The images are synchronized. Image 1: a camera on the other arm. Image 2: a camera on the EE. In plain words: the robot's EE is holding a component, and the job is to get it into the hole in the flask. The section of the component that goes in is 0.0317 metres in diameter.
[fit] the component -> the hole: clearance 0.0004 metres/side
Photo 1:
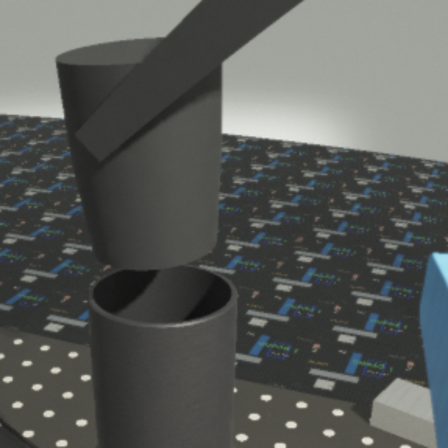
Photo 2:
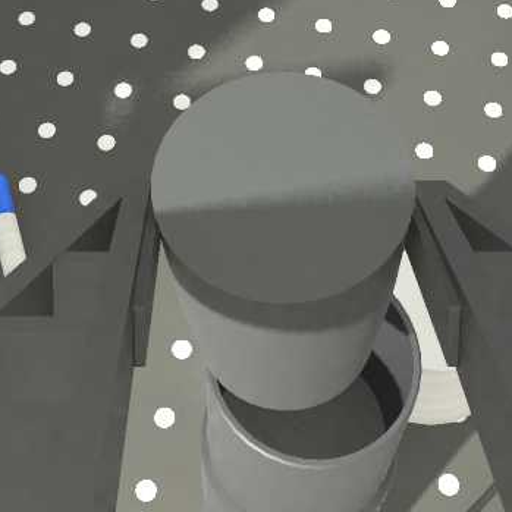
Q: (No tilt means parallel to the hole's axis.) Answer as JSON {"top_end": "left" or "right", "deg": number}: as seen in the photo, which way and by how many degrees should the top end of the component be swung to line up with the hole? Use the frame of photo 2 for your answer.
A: {"top_end": "right", "deg": 3}
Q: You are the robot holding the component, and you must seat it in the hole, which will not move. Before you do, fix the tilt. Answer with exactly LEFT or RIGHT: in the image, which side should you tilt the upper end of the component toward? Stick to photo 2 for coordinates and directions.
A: RIGHT
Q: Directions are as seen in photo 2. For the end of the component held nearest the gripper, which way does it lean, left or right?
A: left
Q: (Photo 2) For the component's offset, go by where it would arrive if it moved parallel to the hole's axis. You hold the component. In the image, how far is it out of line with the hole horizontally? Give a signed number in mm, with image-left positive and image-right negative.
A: +5 mm
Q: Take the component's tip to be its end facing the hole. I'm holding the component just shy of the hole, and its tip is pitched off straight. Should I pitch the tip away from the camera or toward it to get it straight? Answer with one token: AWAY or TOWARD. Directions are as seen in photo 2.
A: AWAY
